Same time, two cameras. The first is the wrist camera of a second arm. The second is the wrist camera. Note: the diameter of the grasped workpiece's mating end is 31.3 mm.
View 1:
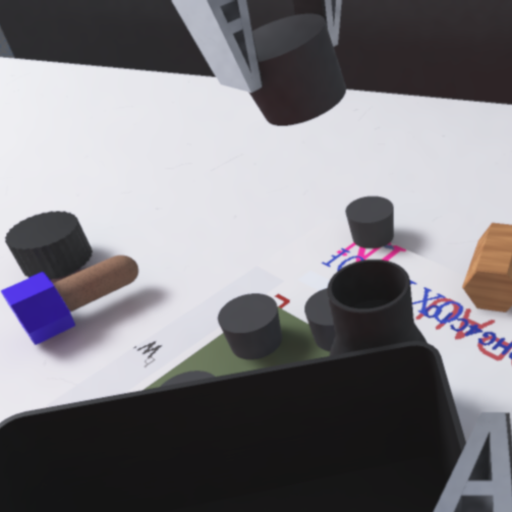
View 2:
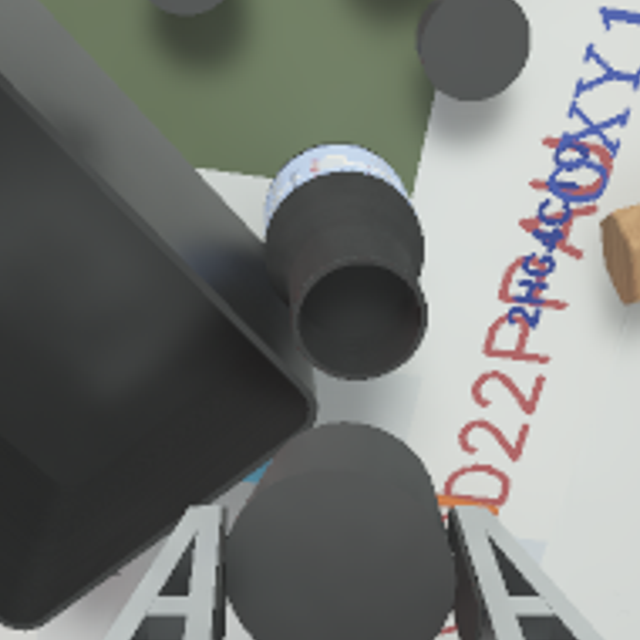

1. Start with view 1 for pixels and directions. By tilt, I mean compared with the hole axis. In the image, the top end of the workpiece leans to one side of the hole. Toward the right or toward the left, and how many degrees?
Toward the left, 14°
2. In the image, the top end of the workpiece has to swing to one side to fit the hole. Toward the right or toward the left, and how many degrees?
Toward the right, 14°
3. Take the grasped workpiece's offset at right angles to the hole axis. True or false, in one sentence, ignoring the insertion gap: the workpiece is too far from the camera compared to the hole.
False, it is not too far from the camera.
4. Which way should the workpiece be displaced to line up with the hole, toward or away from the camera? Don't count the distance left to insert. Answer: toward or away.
away
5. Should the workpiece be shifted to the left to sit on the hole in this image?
No
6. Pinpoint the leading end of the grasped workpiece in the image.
[305, 102]
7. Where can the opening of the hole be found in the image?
[368, 283]
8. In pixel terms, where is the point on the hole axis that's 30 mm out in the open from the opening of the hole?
[360, 227]
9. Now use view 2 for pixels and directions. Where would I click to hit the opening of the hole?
[359, 321]
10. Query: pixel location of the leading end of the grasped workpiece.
[347, 503]
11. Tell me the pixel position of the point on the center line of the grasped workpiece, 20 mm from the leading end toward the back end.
[338, 565]
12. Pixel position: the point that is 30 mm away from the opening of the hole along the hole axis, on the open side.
[372, 376]
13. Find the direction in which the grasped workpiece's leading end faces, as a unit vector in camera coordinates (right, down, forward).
[0.15, -0.25, 0.96]
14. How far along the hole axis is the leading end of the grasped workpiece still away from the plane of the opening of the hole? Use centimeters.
8.69 cm
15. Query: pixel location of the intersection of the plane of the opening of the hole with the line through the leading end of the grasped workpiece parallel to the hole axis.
[319, 297]
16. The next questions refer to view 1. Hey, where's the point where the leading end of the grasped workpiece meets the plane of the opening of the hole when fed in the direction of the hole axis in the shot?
[341, 293]
